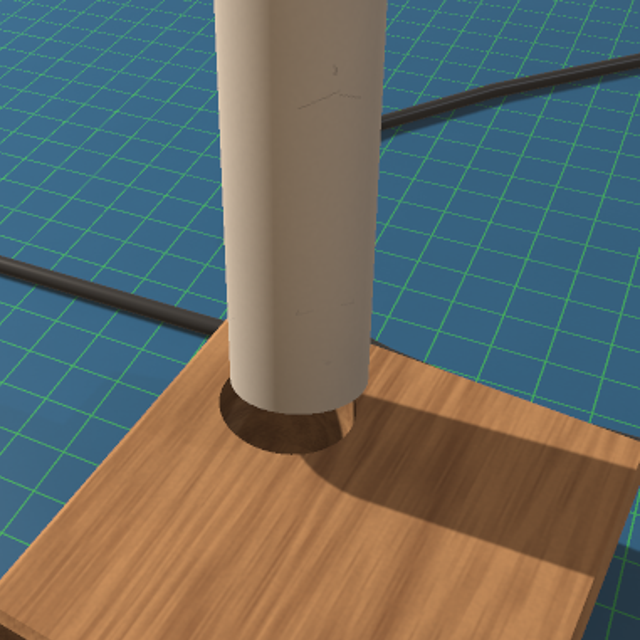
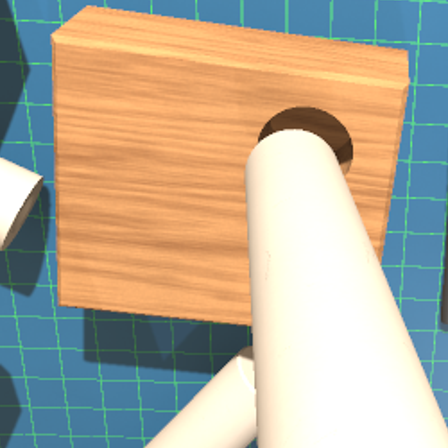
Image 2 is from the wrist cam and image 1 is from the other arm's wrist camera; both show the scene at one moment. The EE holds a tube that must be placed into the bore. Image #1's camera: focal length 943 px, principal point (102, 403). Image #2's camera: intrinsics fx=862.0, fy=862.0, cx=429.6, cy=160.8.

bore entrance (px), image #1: (287, 403)
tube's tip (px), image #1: (298, 376)
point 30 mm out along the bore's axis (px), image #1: (303, 259)
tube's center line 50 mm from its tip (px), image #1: (299, 50)
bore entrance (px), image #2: (305, 151)
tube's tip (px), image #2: (292, 174)
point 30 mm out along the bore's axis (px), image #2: (292, 211)
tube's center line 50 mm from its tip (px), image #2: (311, 259)
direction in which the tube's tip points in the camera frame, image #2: [-0.22, -0.28, 0.94]
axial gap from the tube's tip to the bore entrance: 9 mm
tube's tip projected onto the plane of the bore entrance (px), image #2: (296, 158)
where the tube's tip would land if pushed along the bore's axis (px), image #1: (293, 415)

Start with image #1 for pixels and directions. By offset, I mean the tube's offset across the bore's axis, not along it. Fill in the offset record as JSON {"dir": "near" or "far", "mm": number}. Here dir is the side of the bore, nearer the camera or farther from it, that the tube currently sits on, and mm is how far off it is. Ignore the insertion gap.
{"dir": "near", "mm": 3}

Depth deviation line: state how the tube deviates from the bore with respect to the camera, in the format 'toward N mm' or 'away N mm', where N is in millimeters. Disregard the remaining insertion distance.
toward 3 mm

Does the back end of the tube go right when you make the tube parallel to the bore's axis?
yes

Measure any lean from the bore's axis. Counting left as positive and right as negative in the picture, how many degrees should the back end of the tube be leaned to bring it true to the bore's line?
-5.6°

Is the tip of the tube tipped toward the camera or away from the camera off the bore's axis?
toward

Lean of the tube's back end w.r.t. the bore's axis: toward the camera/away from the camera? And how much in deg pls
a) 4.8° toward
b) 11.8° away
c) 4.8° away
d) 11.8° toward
b
